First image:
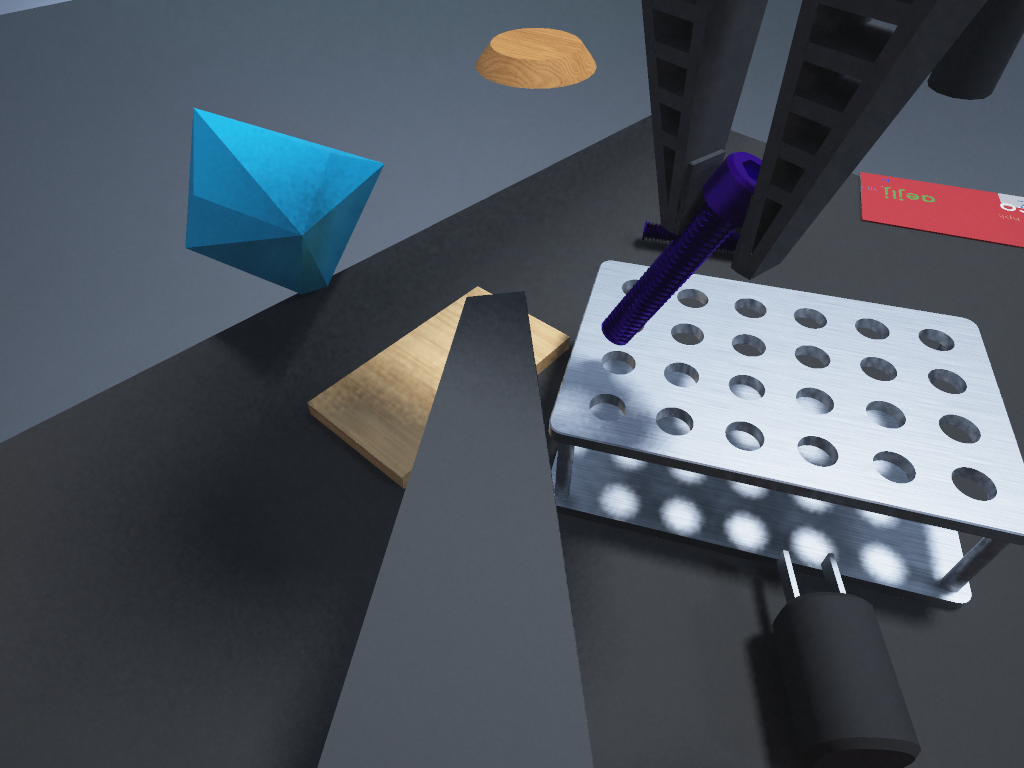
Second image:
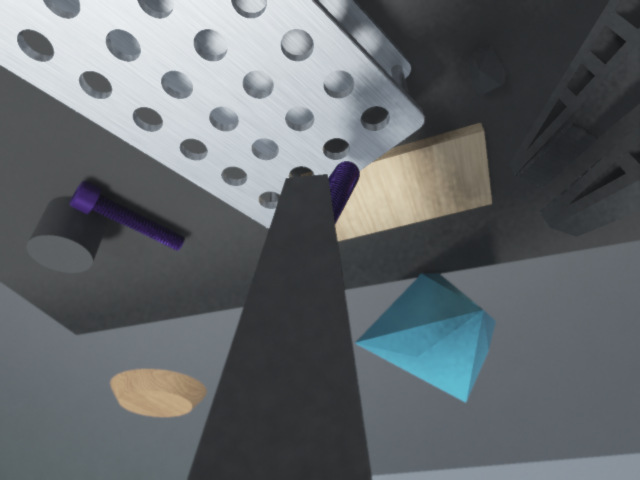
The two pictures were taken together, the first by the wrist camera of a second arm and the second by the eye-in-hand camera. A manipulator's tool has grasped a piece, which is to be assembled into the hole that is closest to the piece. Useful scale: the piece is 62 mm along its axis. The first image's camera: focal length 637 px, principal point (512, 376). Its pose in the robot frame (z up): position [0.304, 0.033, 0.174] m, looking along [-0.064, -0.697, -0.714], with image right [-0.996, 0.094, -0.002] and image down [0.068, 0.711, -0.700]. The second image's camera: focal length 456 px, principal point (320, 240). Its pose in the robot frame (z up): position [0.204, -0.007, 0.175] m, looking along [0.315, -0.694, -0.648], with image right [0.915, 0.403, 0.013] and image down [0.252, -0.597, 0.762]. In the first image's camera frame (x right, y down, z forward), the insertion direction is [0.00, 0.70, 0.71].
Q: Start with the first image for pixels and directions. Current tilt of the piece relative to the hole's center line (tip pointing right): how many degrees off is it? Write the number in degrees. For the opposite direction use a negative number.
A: -25
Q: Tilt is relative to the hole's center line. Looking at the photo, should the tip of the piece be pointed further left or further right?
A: It should be pointed further right.
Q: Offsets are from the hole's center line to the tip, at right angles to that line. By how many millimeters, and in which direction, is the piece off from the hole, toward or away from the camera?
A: 3 mm toward the camera
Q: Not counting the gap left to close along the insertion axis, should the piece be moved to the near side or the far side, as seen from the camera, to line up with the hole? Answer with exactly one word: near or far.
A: far
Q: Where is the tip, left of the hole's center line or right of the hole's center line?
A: left
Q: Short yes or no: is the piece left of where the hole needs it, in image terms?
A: Yes
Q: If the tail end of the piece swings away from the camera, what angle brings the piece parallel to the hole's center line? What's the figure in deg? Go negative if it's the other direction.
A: 4
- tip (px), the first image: (614, 332)
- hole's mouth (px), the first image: (618, 362)
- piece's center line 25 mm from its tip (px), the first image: (663, 278)
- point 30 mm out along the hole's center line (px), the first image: (630, 286)
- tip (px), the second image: (347, 173)
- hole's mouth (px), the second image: (336, 149)
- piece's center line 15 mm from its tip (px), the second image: (338, 188)
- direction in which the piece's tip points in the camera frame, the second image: [0.26, -0.48, 0.84]
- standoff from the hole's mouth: 14 mm
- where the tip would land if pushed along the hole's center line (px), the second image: (345, 148)
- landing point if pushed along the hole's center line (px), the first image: (609, 367)
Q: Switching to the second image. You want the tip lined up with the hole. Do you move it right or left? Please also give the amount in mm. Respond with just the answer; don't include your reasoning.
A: left, 4 mm
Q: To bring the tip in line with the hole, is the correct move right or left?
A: left
